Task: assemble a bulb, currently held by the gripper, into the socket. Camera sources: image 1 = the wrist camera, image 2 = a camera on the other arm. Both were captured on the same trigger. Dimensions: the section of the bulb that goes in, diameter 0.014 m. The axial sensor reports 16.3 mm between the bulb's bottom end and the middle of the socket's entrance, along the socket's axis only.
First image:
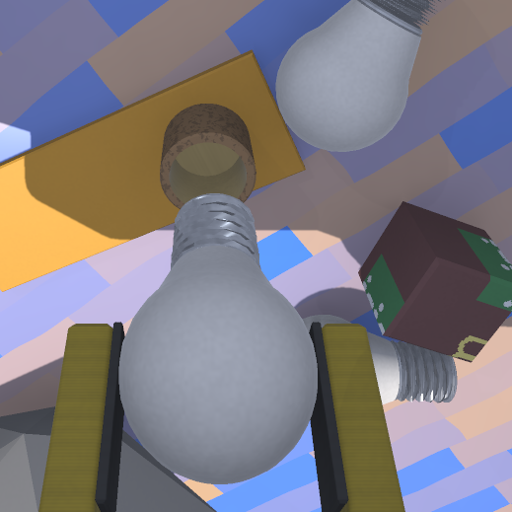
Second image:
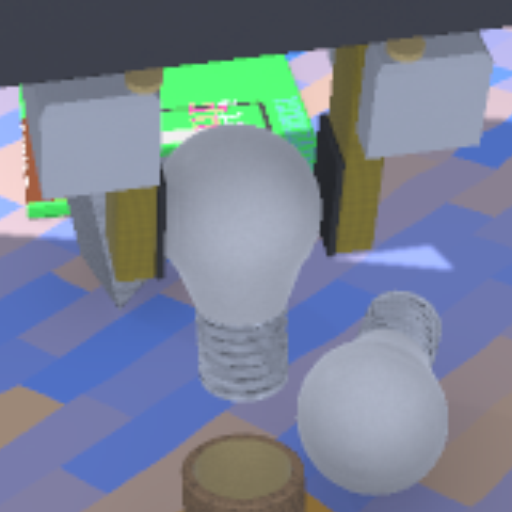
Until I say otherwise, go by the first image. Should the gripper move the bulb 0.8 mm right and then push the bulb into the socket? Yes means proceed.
No. That move goes the wrong way. Tilt the bulb's tail end 3.2° closer to the camera, pivoting on its leading end. Move the bulb 0.8 mm left. Then push it straight in.

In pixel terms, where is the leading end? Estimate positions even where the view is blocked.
(214, 224)

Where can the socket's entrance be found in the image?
(207, 177)

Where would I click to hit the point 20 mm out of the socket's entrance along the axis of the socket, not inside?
(210, 237)

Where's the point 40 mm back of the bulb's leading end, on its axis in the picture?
(219, 449)

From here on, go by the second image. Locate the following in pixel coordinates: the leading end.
(243, 376)

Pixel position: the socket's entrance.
(242, 468)

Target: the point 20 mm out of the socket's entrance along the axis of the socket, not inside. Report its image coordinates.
(237, 355)

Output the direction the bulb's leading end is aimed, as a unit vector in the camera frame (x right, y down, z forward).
[0.07, 0.93, 0.37]

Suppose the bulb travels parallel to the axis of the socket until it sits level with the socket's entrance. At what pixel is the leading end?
(247, 467)

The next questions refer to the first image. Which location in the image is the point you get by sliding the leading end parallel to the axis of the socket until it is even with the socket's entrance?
(212, 177)
